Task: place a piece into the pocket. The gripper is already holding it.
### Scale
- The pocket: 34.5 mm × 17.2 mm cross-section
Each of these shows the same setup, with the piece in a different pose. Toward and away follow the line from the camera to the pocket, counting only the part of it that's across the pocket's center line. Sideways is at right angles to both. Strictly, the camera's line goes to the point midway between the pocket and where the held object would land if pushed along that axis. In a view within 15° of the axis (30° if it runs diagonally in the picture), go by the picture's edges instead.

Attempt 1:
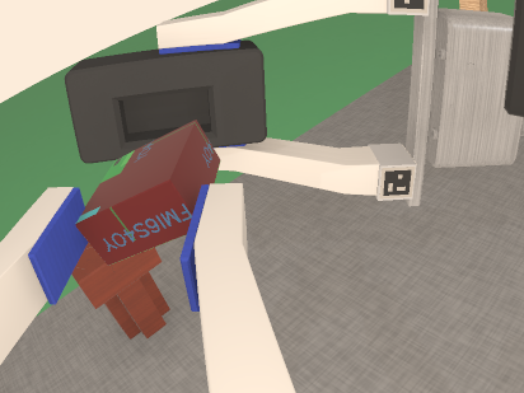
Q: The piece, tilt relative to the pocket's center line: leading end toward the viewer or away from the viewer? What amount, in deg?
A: Toward, 6 degrees

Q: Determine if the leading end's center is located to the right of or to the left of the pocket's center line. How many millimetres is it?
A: Right, 2 mm

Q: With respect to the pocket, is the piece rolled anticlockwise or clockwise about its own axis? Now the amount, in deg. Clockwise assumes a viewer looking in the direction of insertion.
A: Anticlockwise, 24 degrees

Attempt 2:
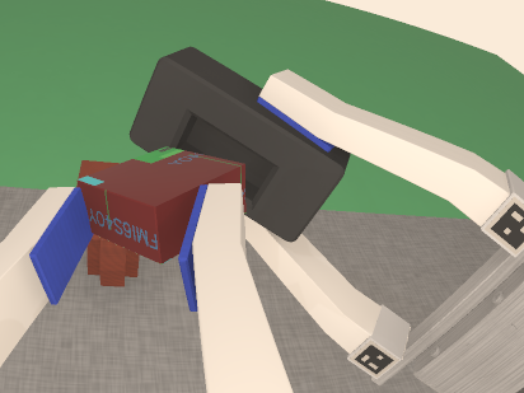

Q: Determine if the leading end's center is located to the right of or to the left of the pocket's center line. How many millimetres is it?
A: 0 mm

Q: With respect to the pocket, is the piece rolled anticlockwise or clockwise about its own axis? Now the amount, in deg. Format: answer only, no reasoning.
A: Anticlockwise, 30 degrees

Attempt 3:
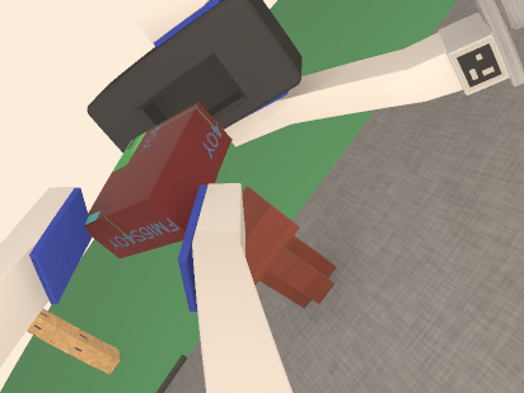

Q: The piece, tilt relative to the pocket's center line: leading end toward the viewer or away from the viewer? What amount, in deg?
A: Toward, 15 degrees

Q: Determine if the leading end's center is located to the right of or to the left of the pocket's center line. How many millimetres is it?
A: Right, 2 mm

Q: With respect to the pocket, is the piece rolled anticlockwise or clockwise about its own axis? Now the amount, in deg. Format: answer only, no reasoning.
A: 0 degrees

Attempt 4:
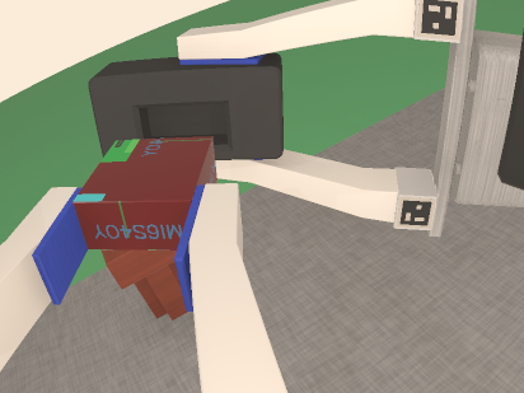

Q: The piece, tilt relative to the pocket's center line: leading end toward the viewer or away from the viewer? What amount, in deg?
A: 0 degrees

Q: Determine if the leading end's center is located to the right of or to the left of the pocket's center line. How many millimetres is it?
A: 0 mm

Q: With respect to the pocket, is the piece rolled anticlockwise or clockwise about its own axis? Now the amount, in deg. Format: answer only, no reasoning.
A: 0 degrees

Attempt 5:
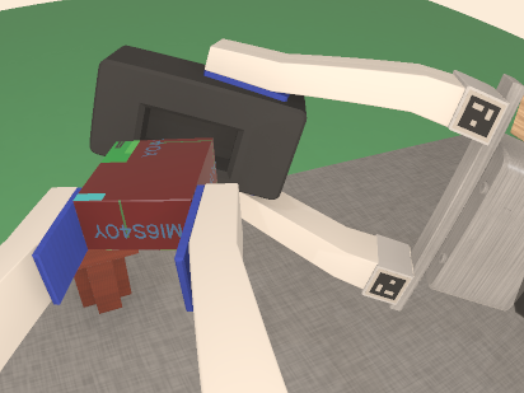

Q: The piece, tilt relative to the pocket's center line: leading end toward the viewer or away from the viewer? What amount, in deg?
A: Away, 1 degree

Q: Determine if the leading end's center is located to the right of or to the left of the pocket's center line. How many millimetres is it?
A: Left, 3 mm

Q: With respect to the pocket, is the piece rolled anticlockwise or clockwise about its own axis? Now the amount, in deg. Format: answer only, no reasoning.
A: Anticlockwise, 18 degrees

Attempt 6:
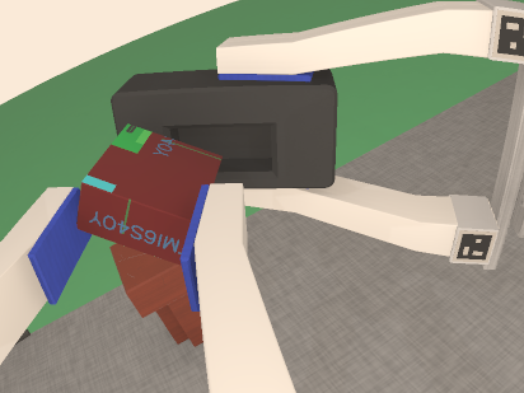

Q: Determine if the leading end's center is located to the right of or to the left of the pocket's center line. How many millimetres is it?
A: Left, 15 mm

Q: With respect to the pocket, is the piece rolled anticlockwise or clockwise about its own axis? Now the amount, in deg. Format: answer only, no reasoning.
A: Clockwise, 22 degrees

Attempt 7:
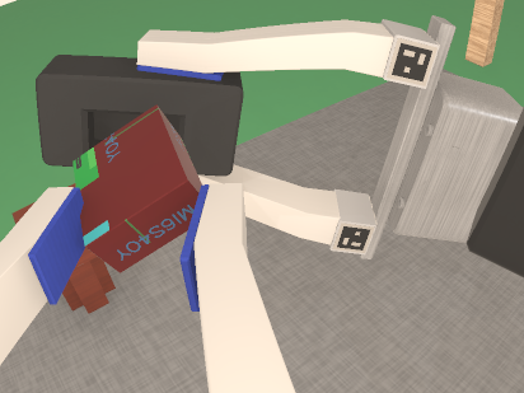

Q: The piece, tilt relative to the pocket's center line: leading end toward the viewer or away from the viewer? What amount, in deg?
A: Toward, 1 degree

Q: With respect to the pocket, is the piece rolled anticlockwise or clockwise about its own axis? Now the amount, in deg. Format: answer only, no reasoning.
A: Anticlockwise, 34 degrees

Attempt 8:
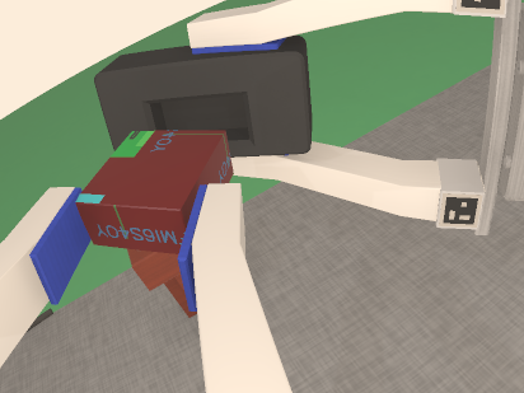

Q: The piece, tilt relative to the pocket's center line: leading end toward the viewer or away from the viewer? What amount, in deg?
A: Toward, 7 degrees

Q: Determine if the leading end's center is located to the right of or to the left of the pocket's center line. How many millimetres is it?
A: 0 mm

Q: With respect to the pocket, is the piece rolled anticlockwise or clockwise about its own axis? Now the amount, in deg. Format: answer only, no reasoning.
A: Clockwise, 1 degree
